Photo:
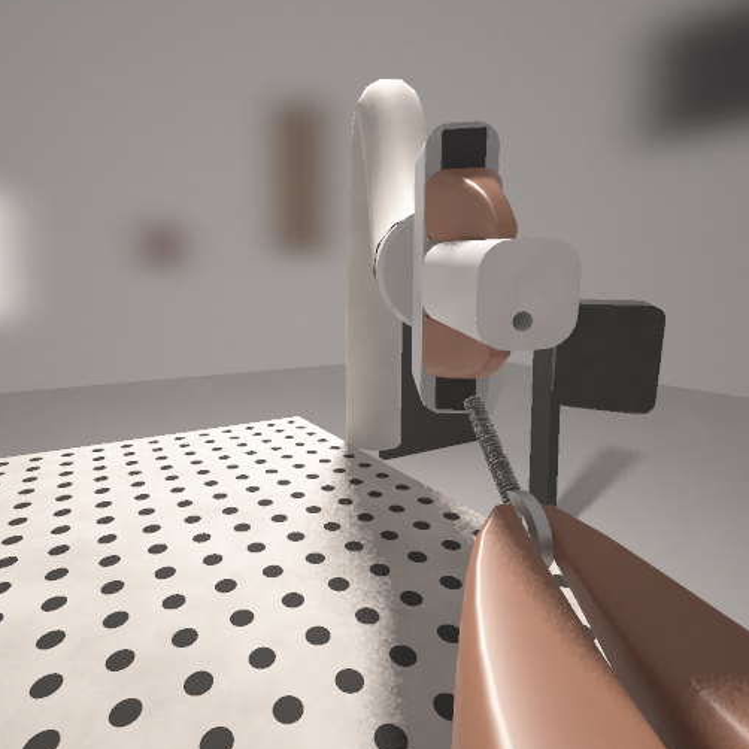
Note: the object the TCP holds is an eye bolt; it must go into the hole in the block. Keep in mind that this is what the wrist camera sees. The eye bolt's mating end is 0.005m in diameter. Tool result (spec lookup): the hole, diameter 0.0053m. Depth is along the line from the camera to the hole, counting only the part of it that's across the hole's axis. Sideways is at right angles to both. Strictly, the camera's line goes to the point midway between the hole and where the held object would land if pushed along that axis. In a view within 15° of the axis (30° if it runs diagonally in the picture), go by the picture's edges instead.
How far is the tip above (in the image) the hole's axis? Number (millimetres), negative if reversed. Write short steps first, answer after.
Tip at x=472, y=401, hole at x=522, y=321
Gap along the axis ≈ 1.4 mm
Pushed straight in, it lands at x=470, y=399
Its miss has a component of 93.3 px down in the image
Scale that way ≈ 3.85 px/mm
Offset = 93.3 / 3.85 = 24.2 mm
Answer: -24.2
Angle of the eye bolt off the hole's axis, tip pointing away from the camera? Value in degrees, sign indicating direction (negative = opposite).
-23
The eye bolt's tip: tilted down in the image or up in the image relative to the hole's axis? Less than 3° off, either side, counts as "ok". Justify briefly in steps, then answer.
Tip at x=472, y=401
30 mm back along its center line: x=520, y=516
If it were straight, that would be at x=534, y=452
The difference has a component of 70.2 px down in the image
At about 4.75 px/mm, that's 70.2 / 4.75 = 14.8 mm
Its back end leans asin(14.8 / 30) = 30° that way, so its tip points up in the image
Answer: Up
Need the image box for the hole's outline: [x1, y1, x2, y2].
[512, 311, 532, 331]
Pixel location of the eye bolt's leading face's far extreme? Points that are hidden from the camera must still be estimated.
x=479, y=402
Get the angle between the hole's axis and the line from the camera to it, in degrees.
30
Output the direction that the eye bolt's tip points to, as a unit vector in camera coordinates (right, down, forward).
[-0.10, -0.73, 0.67]
